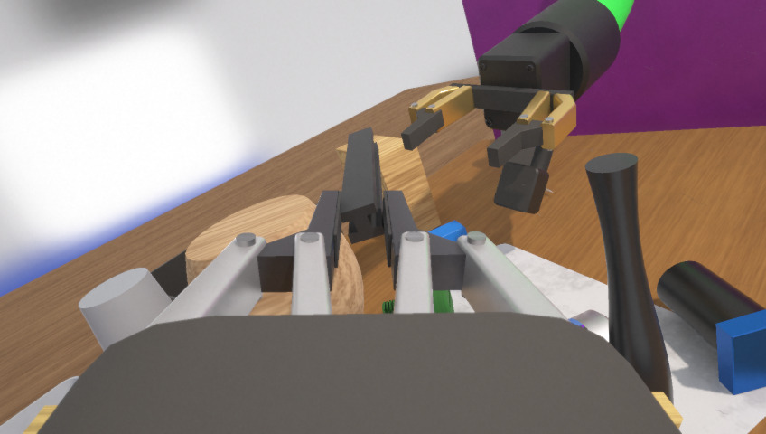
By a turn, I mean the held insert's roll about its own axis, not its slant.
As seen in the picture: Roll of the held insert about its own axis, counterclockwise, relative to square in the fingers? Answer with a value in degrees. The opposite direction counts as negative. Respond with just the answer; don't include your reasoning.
19

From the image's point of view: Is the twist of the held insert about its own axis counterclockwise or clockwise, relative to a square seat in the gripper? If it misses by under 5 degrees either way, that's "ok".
counterclockwise

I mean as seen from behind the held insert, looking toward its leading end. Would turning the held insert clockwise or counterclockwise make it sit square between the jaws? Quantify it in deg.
clockwise, 19 degrees

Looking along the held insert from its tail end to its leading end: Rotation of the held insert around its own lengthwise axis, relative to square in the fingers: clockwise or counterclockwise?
counterclockwise

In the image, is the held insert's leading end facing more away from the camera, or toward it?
away
